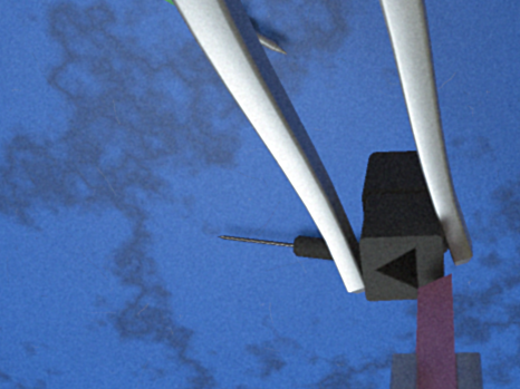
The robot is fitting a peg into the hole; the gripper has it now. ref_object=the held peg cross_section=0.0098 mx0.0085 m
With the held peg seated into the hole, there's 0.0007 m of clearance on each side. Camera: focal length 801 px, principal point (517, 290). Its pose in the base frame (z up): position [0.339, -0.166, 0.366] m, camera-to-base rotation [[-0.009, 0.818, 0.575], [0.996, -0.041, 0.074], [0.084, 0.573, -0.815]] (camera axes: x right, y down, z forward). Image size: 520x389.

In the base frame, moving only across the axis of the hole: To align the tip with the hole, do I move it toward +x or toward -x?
-x
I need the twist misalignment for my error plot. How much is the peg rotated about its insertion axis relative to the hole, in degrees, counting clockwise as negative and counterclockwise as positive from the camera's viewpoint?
-5°
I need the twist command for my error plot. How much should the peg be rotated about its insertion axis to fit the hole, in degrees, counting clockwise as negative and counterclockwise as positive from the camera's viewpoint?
5°
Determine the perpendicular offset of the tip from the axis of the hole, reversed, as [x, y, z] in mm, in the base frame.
[-4.4, -9.3, -0.2]
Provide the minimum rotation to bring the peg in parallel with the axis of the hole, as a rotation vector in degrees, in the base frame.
[0, 1, 0]
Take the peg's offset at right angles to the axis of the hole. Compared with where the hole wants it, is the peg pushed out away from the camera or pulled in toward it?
Pushed out
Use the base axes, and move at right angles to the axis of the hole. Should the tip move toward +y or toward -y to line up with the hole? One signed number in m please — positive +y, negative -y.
-0.0093
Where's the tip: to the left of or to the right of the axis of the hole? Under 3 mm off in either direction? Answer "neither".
right
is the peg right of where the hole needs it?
yes
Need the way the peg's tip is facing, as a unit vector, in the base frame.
[0.08, -0.01, -1.00]
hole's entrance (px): (403, 269)
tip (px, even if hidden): (439, 288)
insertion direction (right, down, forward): [-0.09, -0.52, 0.85]
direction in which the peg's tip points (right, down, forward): [-0.09, -0.51, 0.86]
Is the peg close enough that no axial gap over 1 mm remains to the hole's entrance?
no
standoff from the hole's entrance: 0.0031 m
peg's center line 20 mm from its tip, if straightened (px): (440, 331)
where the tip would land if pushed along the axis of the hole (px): (439, 282)
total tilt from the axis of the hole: 1 degree
